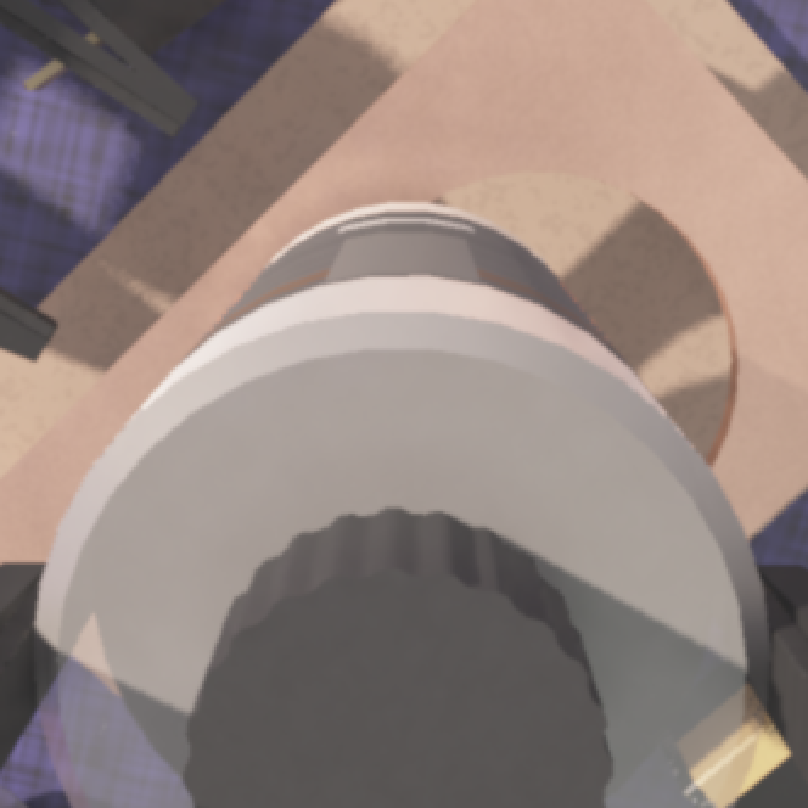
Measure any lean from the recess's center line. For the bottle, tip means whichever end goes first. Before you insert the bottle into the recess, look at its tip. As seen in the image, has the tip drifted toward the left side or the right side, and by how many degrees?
The right side, 2 degrees
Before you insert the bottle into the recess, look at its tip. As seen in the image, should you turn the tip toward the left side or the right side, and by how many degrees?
The left side, 2 degrees
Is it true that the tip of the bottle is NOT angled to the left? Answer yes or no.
yes
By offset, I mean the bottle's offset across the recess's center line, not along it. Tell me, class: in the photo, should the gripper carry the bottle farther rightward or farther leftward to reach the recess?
It should carry it farther rightward.
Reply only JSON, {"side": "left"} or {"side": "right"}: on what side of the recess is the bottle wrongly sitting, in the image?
{"side": "left"}
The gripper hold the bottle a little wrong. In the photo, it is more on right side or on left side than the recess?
Left side
